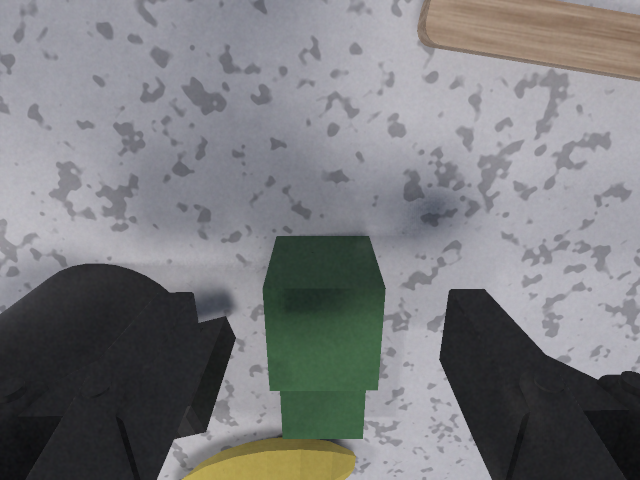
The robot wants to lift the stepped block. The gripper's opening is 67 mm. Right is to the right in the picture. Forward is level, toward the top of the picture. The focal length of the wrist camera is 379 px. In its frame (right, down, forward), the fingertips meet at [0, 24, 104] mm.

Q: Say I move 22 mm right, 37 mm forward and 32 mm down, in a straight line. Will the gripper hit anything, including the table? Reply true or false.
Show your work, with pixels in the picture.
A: Path of the gripper's tip: [321, 328] to [392, 168]
Height above the table: 70 mm to 38 mm
Nothing is in the way.
Answer: false
